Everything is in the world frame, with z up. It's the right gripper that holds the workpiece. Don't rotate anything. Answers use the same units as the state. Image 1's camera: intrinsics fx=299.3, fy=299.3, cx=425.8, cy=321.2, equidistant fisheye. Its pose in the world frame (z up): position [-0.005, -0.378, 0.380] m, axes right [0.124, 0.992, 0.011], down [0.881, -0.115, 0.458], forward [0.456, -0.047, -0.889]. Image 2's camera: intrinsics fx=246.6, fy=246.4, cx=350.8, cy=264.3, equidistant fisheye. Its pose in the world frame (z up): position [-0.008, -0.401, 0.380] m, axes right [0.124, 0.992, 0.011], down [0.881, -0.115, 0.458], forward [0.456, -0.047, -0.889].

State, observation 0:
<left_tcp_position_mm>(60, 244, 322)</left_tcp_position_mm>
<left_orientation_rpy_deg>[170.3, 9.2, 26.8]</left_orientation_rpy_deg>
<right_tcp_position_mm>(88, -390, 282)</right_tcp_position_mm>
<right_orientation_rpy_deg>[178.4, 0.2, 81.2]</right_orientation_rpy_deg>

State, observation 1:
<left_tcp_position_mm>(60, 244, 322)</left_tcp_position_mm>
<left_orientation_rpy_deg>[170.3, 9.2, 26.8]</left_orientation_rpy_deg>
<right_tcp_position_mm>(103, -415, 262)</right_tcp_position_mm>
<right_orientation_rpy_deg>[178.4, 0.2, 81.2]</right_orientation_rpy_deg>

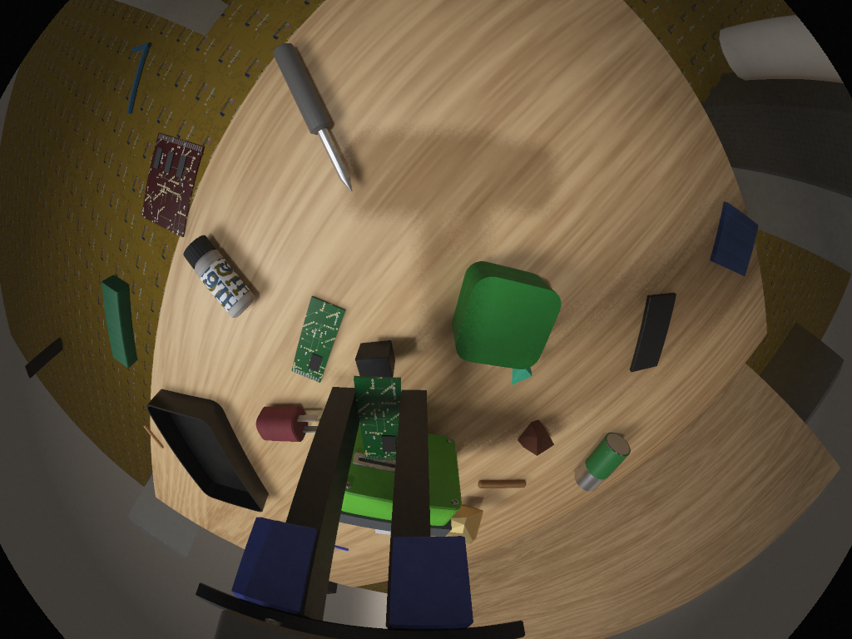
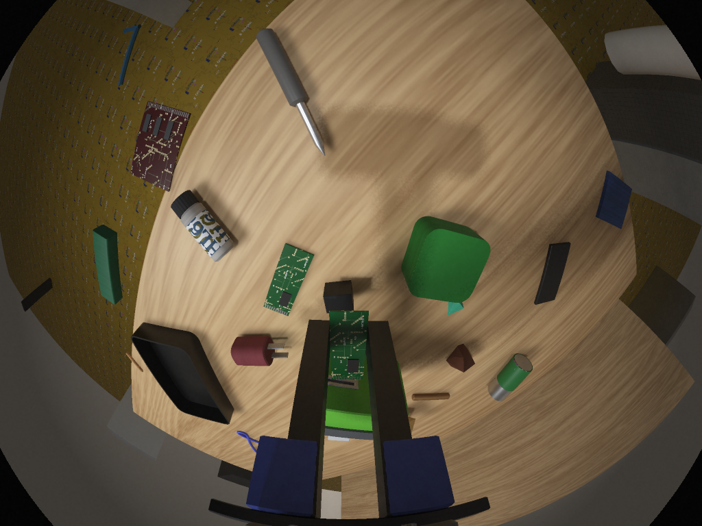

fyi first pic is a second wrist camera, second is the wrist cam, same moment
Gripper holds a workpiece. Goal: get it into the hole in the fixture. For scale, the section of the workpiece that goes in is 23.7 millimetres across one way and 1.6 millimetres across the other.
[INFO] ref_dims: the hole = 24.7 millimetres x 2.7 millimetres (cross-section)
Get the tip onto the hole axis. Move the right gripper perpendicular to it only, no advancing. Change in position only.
(-1, -3, -4)
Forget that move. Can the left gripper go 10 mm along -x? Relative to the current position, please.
(-10, 0, 0)
